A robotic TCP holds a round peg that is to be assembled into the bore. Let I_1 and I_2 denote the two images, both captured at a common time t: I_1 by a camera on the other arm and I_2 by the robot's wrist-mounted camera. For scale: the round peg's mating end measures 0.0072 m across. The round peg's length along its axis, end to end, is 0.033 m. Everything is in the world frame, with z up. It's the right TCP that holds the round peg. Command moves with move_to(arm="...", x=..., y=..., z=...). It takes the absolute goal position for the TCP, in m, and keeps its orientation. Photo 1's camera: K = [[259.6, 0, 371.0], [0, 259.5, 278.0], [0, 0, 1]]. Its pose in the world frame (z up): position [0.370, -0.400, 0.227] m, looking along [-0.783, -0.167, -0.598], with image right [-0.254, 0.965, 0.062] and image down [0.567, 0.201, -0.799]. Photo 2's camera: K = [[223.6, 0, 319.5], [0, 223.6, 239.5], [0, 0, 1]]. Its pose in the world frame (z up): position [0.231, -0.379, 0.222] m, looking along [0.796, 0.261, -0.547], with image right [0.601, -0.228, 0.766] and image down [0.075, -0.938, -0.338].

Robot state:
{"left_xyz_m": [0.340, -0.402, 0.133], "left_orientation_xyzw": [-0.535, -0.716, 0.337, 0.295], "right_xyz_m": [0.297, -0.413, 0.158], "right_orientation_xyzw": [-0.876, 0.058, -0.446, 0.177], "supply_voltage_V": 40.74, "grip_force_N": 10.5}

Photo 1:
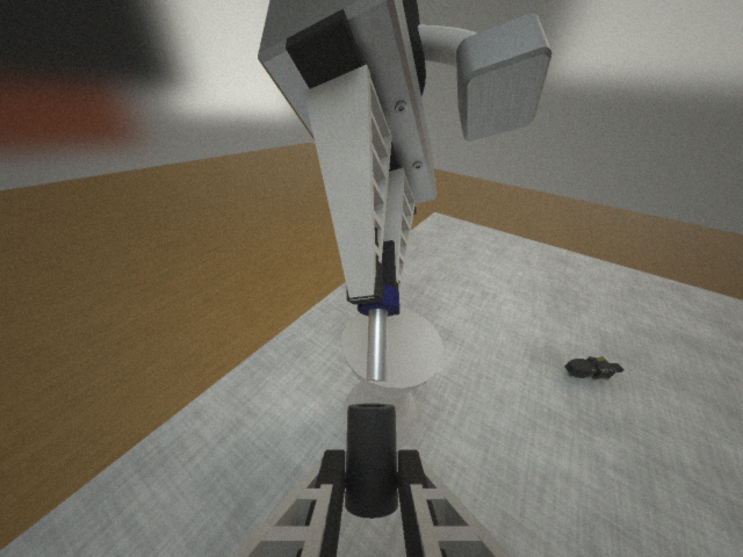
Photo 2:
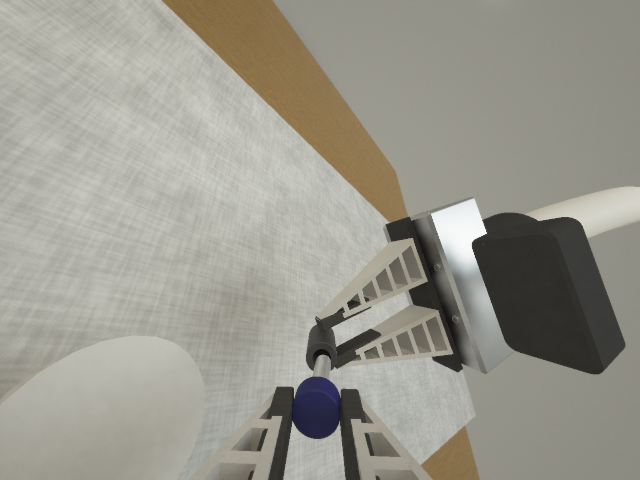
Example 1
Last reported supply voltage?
40.74 V
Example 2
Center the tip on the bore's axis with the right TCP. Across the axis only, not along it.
move_to(arm="right", x=0.297, y=-0.415, z=0.157)
